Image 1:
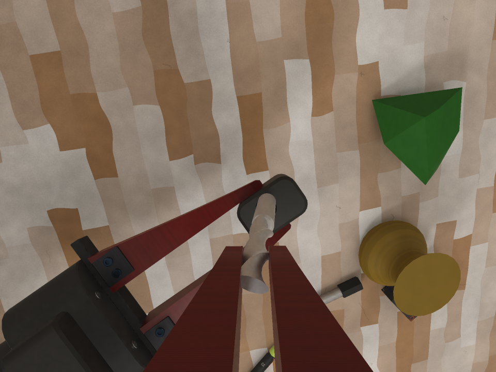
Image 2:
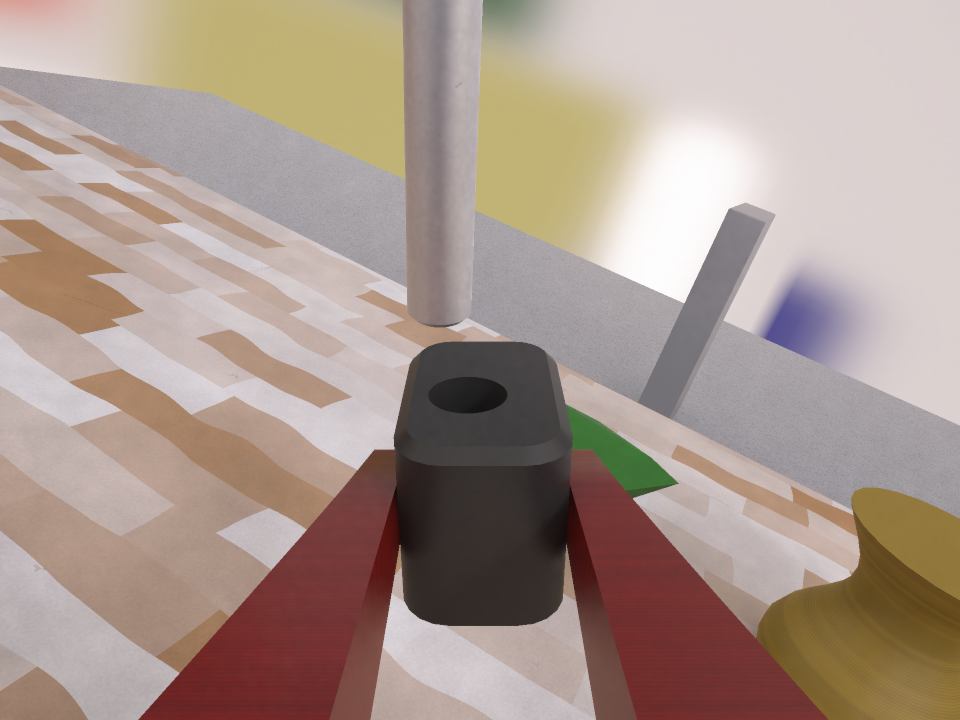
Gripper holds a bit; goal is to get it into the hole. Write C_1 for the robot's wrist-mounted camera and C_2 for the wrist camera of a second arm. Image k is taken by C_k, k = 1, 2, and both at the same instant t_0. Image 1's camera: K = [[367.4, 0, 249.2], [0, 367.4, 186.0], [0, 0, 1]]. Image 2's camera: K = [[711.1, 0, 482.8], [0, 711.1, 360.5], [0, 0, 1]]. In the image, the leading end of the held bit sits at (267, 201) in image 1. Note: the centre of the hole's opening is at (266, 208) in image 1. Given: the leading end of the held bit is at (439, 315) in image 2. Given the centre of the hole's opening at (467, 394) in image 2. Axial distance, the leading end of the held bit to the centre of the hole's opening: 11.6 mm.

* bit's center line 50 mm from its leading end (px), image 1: (262, 229)
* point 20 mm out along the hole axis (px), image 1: (267, 213)
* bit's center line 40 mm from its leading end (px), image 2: (442, 17)
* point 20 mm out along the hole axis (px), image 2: (466, 266)
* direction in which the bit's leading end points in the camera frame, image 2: [-0.04, 0.85, 0.52]
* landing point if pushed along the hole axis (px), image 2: (441, 385)
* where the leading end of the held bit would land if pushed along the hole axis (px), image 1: (266, 199)
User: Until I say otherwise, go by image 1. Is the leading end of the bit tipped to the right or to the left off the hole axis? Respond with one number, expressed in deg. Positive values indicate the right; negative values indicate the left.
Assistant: 4
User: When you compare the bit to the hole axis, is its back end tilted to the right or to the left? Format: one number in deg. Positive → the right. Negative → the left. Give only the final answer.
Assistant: -4
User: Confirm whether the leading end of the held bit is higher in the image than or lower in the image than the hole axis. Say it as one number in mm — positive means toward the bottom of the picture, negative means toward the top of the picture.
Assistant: -5
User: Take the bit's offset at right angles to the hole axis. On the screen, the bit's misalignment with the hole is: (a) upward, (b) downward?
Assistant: (a) upward
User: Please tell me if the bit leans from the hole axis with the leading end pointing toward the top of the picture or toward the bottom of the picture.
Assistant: up
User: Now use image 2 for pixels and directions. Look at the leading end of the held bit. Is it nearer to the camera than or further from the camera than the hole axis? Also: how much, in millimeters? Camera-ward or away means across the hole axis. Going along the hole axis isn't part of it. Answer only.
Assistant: further, 3 mm
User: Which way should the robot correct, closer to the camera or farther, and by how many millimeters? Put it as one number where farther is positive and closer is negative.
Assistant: -3 mm
